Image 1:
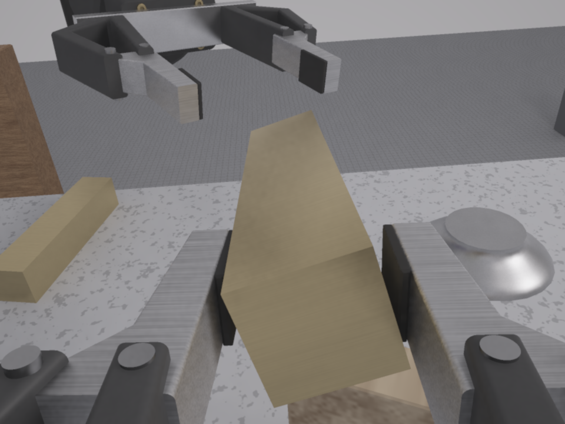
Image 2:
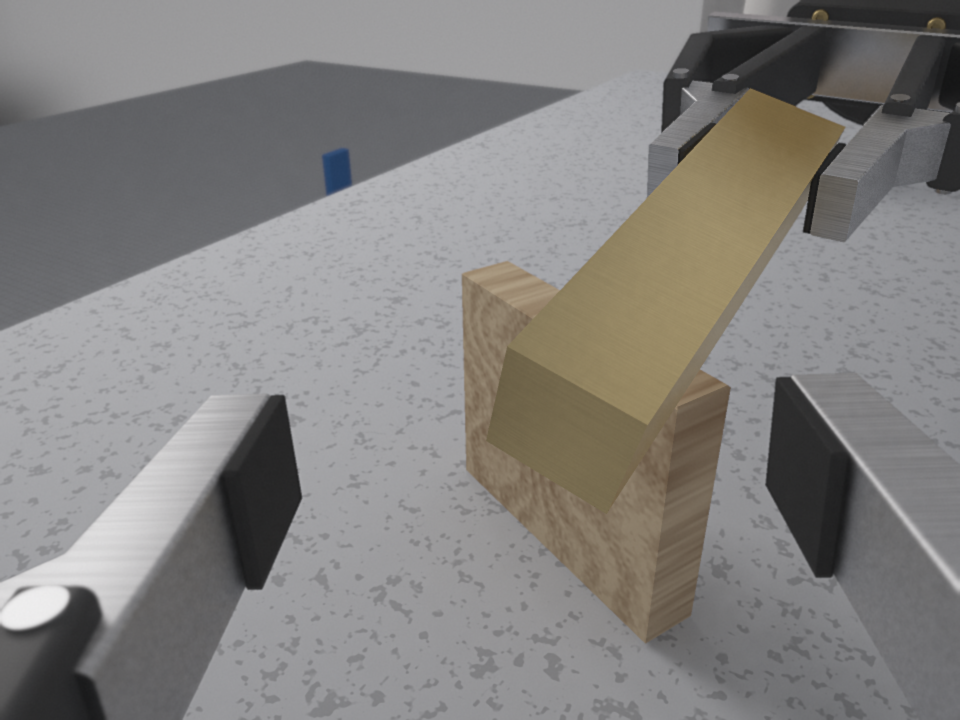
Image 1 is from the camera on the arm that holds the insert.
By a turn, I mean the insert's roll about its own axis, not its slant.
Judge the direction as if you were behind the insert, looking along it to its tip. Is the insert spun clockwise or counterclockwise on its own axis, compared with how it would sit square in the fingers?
Counterclockwise
